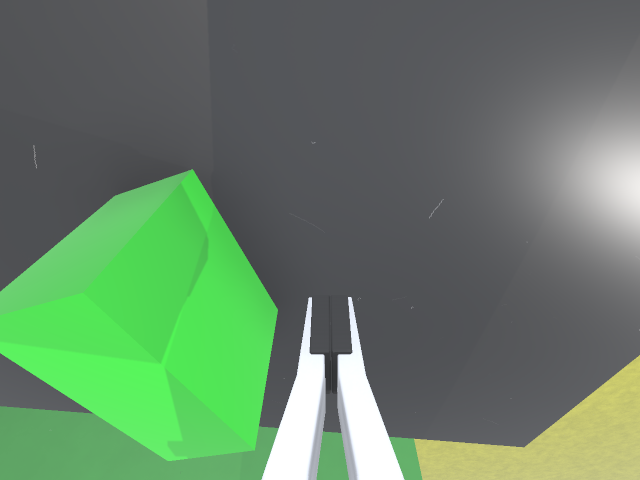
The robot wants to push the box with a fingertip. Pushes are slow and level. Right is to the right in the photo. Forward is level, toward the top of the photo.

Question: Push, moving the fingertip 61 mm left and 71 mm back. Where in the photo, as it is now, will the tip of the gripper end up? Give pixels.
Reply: (206, 409)

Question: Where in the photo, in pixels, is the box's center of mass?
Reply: (180, 314)

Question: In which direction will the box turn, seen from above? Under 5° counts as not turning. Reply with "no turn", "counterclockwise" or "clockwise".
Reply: clockwise
